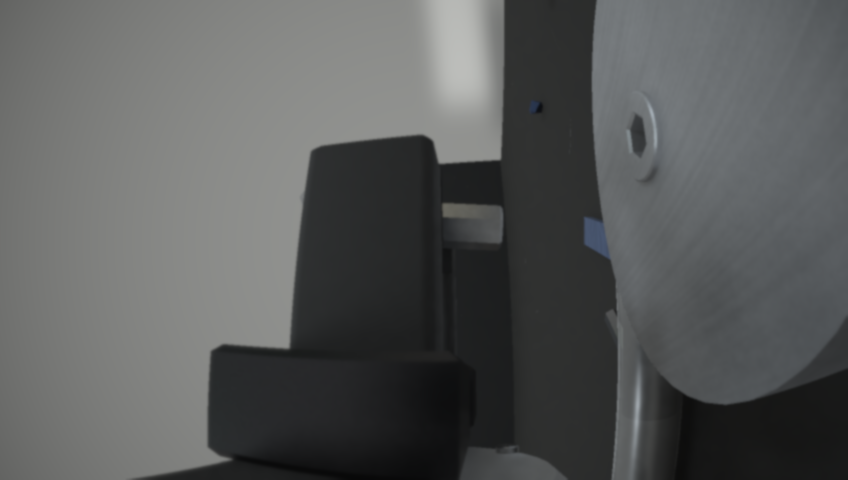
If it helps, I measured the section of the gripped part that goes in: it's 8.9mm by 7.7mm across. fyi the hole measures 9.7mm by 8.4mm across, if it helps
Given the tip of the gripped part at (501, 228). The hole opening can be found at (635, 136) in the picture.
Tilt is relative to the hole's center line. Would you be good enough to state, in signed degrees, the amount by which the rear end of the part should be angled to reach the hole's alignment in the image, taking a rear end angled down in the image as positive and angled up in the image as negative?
+6°
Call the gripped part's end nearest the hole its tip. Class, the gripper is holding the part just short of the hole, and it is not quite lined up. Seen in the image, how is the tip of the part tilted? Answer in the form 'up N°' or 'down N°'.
down 6°
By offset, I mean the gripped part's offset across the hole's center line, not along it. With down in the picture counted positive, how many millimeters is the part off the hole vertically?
17 mm
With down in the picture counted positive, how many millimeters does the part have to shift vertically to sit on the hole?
-17 mm
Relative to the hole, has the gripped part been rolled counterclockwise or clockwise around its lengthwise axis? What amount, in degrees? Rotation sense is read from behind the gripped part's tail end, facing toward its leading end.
Clockwise, 10°
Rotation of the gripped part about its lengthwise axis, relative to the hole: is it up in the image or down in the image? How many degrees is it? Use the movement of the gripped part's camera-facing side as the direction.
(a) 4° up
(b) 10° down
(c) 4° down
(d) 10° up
b
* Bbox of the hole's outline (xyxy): [627, 114, 644, 158]
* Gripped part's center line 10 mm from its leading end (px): (450, 226)
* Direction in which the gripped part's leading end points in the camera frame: [0.99, 0.05, -0.13]
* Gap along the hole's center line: 30 mm
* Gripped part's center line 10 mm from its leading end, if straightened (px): (450, 231)
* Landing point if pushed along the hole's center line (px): (642, 221)
